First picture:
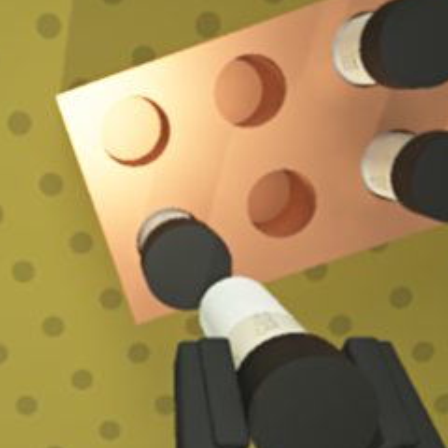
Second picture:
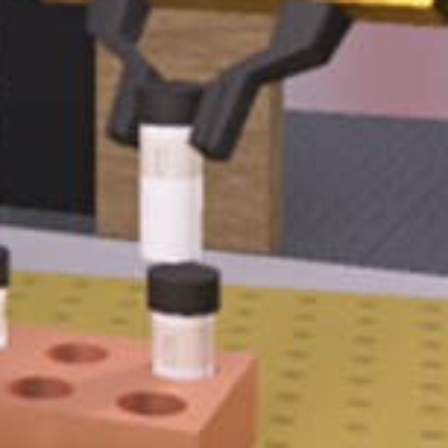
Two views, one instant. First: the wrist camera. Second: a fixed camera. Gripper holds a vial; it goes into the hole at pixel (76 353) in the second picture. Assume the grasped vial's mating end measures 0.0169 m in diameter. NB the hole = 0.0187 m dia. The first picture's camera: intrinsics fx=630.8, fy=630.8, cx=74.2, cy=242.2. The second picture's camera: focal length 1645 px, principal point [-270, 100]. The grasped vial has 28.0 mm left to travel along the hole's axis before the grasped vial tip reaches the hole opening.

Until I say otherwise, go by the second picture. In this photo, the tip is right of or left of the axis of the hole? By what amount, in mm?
right, 26.8 mm
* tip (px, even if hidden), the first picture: [235, 311]
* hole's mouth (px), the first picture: [281, 204]
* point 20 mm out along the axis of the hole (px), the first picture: [308, 217]
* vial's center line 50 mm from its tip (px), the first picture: [313, 417]
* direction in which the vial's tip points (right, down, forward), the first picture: [0.01, -0.22, 0.97]
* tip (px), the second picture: [170, 257]
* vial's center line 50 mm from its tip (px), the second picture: [171, 85]
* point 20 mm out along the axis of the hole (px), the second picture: [76, 287]
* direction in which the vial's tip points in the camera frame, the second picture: [0.05, 0.98, 0.17]
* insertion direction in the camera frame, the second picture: [0.05, 0.98, 0.17]
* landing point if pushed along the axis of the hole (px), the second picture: [170, 350]
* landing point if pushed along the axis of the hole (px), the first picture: [210, 277]
